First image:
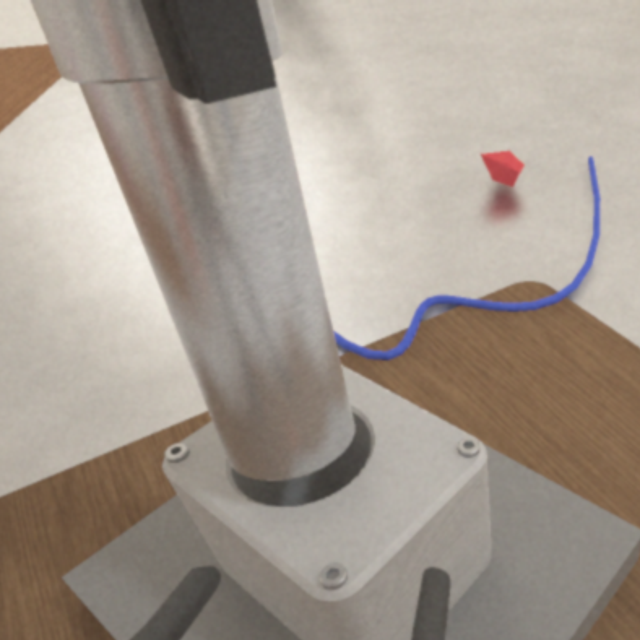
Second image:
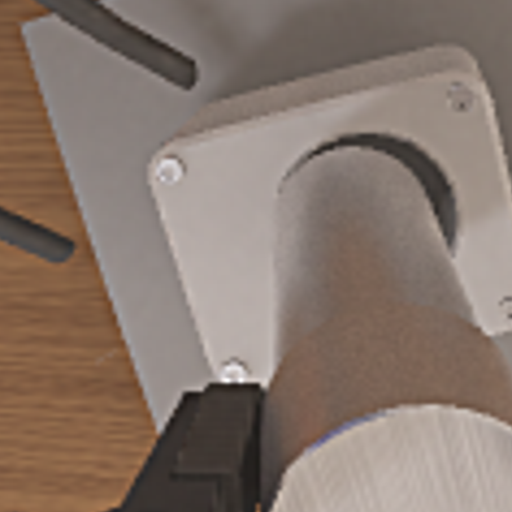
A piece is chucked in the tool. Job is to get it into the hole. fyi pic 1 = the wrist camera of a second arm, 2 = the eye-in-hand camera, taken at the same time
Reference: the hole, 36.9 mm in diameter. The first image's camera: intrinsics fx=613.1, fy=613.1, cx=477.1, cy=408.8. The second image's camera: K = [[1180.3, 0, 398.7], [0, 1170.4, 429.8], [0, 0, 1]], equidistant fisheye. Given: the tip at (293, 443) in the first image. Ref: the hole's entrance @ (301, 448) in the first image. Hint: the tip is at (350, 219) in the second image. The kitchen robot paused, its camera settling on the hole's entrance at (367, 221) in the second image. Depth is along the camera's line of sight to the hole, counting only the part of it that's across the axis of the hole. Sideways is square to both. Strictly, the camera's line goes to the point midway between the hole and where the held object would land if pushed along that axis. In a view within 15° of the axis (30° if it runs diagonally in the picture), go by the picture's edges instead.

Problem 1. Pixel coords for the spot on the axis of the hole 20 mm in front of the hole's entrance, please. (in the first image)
(281, 392)
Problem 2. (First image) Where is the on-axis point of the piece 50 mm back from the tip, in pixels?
(236, 255)
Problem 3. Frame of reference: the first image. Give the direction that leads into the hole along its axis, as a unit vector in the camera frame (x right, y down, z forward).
[0.04, 0.72, 0.69]
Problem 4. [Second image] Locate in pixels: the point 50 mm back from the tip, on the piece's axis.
(371, 319)
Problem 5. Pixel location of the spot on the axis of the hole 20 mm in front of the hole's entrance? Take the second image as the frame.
(364, 249)
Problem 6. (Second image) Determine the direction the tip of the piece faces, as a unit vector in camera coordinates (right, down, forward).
[-0.10, -0.49, 0.87]
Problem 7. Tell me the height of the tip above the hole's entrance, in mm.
5.9 mm
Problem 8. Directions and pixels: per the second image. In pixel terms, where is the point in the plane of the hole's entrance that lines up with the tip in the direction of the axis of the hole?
(352, 212)
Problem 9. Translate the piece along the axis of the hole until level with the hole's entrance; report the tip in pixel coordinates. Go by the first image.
(299, 458)
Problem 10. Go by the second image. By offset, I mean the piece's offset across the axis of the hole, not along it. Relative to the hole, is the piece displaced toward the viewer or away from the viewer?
Toward the viewer
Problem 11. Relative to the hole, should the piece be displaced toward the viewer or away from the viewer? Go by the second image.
Away from the viewer
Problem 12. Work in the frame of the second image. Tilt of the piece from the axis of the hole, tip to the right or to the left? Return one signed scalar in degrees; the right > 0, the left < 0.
-7
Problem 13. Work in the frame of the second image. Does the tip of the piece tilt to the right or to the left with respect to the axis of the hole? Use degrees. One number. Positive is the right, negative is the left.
-7
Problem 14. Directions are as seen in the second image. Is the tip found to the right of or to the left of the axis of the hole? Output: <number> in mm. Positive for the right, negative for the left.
-3.4
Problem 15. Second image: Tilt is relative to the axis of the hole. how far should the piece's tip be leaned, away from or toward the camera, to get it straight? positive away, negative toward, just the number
+3°
